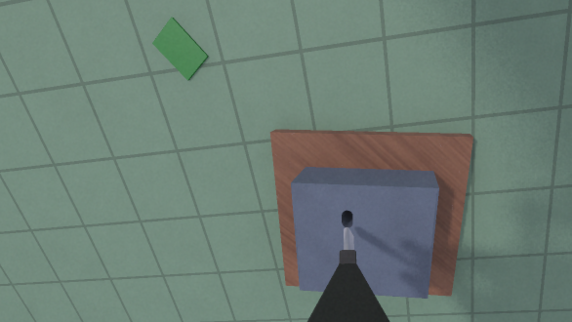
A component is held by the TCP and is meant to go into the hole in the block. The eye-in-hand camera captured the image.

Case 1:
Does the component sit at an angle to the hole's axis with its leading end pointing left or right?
left
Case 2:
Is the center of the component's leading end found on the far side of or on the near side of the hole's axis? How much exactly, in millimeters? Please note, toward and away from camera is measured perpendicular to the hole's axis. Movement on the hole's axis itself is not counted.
far side, 2.6 mm
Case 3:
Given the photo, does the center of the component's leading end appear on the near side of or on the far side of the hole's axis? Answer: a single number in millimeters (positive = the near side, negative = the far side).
-2.6
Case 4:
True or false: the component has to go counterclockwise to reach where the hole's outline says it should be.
False.
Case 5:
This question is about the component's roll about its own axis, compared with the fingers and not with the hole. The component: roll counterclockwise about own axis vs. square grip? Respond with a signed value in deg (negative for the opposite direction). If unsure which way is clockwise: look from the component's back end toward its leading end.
28.1
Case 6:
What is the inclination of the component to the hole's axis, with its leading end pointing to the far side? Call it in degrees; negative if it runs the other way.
5.7
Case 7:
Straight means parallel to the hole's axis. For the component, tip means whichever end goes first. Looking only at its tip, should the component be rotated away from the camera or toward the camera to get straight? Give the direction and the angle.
Toward the camera, 5.7°
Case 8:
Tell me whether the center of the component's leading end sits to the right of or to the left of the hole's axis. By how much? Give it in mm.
right, 3.2 mm
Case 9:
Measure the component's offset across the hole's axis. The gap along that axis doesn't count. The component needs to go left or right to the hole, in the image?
Left
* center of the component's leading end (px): [348, 231]
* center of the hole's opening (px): [347, 219]
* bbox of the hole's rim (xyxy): [341, 210, 353, 227]
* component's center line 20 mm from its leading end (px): [348, 244]
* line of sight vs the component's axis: 22.4°
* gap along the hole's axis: 10.4 mm
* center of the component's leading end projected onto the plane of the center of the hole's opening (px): [350, 224]
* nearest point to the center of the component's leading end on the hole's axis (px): [345, 225]
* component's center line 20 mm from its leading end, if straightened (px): [344, 246]
